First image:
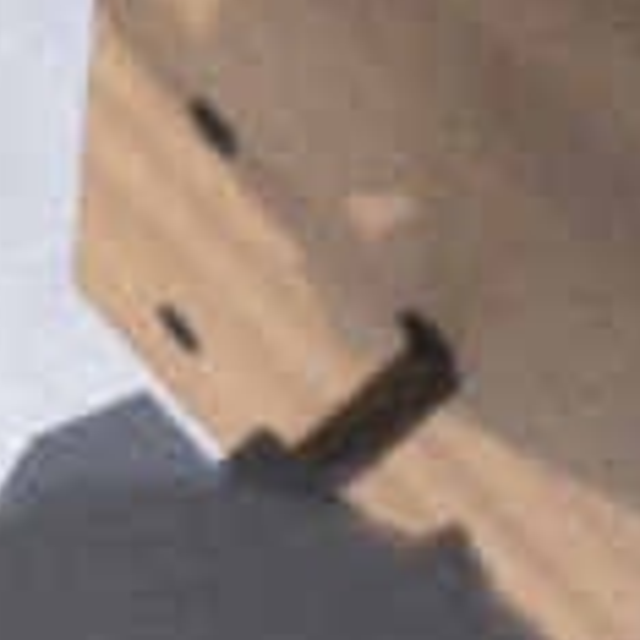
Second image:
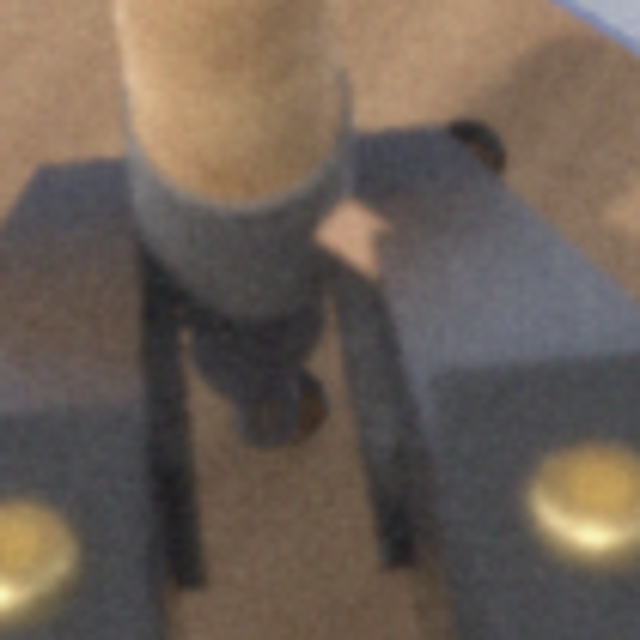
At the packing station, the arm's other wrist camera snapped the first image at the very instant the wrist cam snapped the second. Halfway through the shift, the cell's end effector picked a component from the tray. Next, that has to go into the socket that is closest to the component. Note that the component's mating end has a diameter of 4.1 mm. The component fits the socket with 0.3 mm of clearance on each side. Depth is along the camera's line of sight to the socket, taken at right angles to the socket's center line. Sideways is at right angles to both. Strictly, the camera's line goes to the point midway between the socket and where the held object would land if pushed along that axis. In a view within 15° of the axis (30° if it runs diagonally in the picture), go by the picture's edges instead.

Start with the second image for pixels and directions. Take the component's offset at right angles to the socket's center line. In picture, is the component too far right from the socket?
No
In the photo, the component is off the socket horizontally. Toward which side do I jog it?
The right side
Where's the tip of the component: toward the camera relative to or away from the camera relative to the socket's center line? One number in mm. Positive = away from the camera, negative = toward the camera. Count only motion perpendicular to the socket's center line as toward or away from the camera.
-0.7
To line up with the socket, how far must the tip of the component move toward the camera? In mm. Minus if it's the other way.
-0.7
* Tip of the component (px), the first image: (439, 362)
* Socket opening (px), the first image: (425, 341)
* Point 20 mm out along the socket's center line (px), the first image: (190, 544)
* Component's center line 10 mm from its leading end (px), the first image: (325, 462)
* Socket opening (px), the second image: (287, 403)
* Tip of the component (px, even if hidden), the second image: (265, 416)
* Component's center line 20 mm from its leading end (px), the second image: (251, 272)
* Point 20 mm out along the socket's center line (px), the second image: (275, 258)
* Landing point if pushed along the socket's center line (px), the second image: (265, 417)
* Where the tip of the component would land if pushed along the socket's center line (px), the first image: (441, 361)
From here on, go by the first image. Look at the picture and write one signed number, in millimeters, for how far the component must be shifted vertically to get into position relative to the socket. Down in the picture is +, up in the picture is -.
-1.5 mm
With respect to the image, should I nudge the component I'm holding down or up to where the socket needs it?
up
